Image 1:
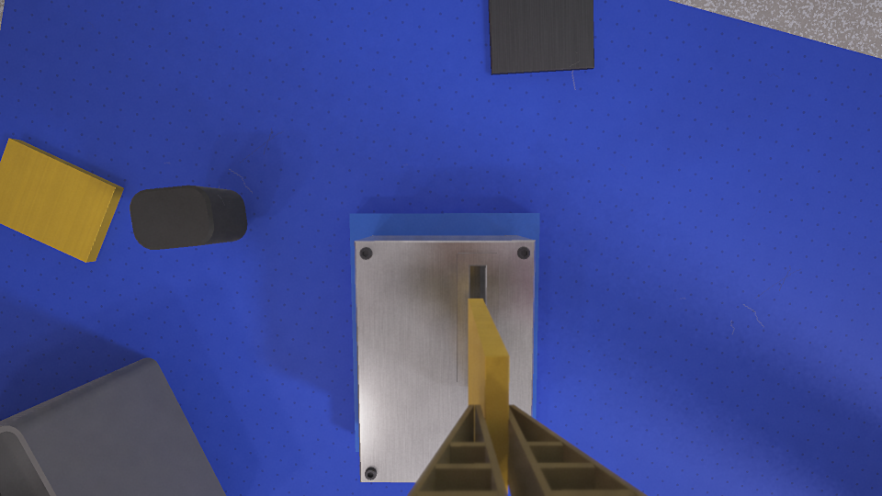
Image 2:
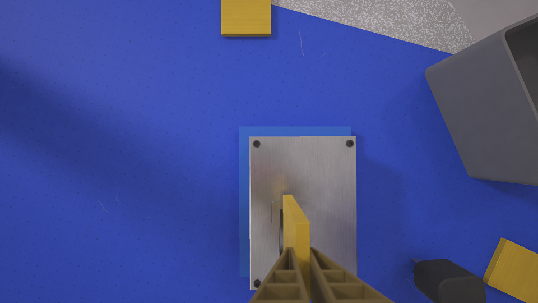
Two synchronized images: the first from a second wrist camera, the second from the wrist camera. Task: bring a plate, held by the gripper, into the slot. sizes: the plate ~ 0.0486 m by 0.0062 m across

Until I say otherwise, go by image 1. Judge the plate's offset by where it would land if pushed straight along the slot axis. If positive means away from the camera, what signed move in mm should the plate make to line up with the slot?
-11.8 mm
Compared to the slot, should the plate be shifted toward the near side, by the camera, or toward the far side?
Toward the near side, 11.8 mm.
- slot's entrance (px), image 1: x=477, y=320
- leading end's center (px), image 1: x=475, y=353
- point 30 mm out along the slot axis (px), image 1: x=485, y=343
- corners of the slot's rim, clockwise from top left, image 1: x=470, y=266, x=485, y=266, x=485, y=373, x=469, y=373
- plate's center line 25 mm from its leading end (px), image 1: x=480, y=378
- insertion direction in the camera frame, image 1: [0.01, -0.09, 1.00]
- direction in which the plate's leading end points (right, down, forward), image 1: [0.01, -0.09, 1.00]
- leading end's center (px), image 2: x=287, y=228
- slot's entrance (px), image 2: x=284, y=242
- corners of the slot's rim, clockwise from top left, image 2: x=279, y=209, x=288, y=209, x=289, y=276, x=279, y=276
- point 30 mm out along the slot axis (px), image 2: x=288, y=262
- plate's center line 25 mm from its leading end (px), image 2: x=291, y=242
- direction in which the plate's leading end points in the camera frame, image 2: [-0.02, 0.01, 1.00]
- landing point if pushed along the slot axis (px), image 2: x=286, y=225
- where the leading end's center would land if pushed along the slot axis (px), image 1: x=473, y=347
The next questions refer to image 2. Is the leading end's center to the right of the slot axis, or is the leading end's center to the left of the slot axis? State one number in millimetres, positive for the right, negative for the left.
4.7
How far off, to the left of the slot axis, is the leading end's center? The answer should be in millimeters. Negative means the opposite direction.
-4.7
